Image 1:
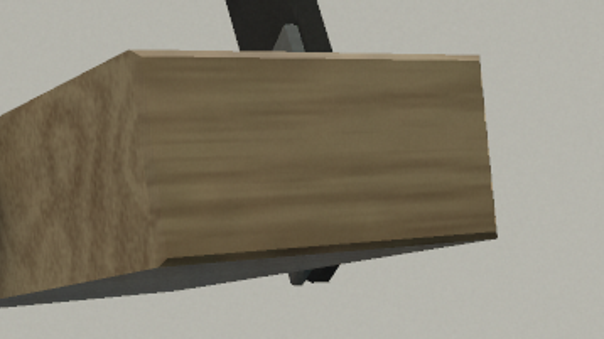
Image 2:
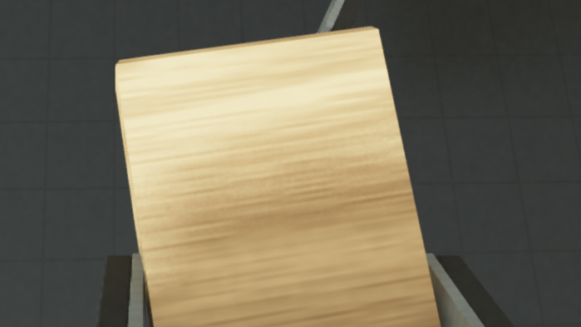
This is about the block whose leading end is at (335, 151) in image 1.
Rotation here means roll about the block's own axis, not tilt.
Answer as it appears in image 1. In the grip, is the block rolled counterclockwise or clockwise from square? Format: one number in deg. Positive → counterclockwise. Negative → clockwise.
+4.0
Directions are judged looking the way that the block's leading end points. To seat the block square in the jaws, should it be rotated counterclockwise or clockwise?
counterclockwise
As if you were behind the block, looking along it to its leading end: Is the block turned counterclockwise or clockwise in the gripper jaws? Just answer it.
clockwise
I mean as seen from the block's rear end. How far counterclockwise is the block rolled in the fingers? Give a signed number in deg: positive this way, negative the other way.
-4.0
